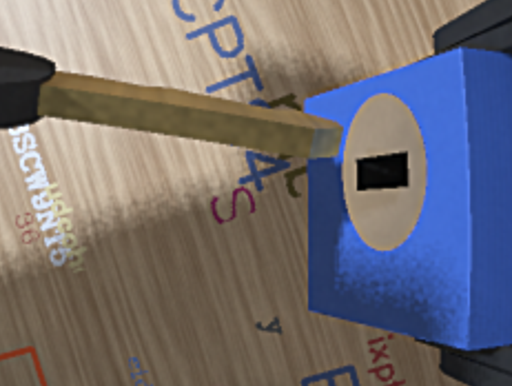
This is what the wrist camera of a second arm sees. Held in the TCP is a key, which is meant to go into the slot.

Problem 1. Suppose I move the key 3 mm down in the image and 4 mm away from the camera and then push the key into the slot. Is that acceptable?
Not yet. Swing the key's tail end 9° down in the image and 13° toward the camera, pivoting on its tip. Twist it 20° counterclockwise, as seen from its tail end. Then make that move, and guide it straight in.
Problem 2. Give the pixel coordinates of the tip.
(337, 138)
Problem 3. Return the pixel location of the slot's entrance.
(381, 172)
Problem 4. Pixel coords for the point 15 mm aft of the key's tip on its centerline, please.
(150, 106)
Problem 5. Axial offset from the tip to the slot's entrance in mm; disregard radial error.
7 mm
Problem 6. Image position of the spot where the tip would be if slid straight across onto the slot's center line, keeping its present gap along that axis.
(311, 171)
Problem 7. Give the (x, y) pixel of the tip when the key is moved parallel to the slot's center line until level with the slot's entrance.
(410, 141)
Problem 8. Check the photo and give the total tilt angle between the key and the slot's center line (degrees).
16
